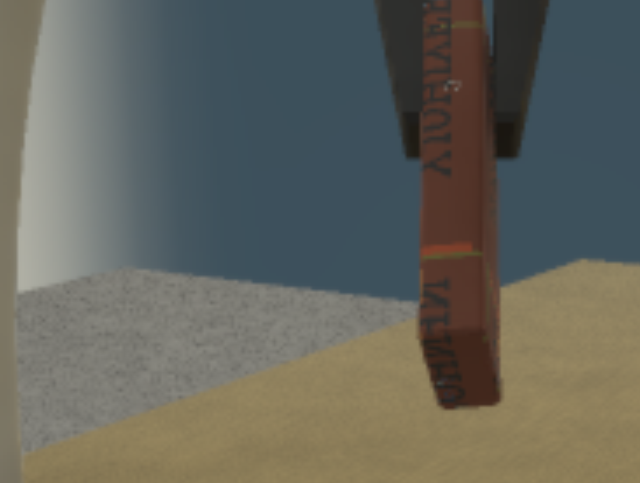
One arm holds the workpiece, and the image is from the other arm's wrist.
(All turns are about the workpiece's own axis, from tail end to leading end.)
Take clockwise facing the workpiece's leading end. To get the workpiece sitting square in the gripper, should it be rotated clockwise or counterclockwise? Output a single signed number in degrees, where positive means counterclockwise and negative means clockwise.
-7
